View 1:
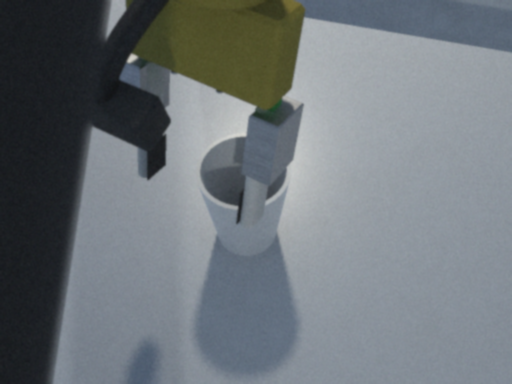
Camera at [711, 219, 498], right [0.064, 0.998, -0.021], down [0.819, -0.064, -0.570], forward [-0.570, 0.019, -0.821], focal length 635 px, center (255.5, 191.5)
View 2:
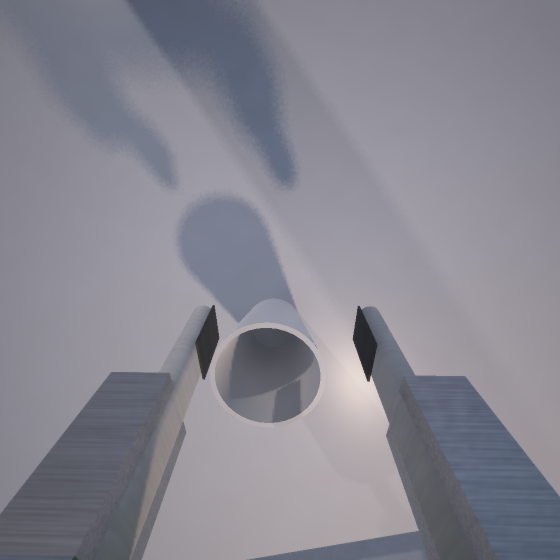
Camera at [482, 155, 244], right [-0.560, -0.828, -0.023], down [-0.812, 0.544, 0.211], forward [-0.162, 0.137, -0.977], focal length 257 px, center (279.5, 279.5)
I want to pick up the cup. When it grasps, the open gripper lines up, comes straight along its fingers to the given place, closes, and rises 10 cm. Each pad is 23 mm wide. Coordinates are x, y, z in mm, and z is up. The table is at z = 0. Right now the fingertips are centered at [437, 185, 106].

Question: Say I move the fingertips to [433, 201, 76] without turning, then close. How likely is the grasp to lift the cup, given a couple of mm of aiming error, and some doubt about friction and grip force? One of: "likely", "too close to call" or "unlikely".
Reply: likely

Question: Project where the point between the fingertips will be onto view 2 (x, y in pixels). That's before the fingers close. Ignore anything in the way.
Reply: [269, 323]
